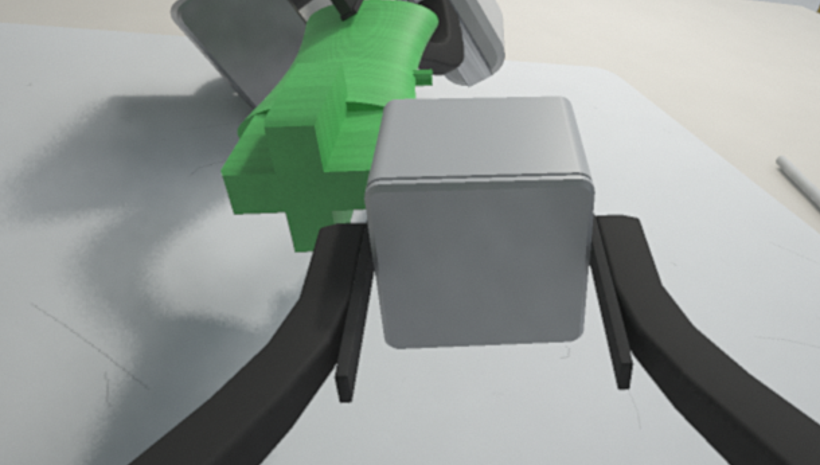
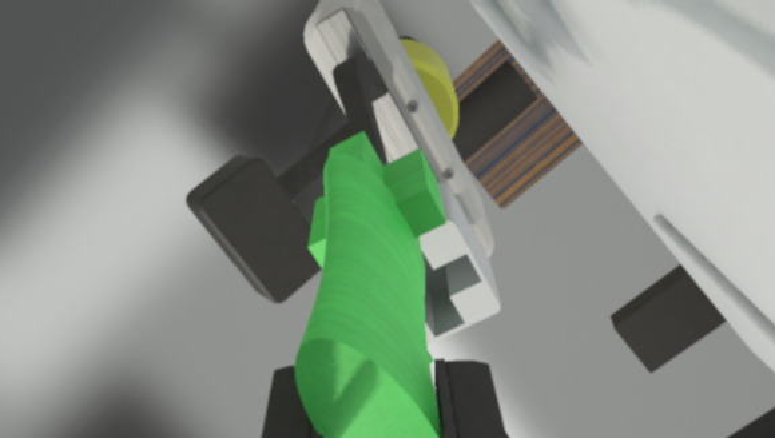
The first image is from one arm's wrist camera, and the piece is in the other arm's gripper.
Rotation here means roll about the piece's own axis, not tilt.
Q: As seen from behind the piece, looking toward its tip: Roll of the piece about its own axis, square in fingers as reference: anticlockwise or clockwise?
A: anticlockwise
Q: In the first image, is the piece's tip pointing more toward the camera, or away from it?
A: toward
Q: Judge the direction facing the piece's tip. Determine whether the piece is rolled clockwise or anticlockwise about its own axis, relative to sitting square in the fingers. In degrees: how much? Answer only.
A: 26.8° clockwise
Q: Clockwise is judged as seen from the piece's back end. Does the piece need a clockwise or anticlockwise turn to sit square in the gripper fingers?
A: clockwise
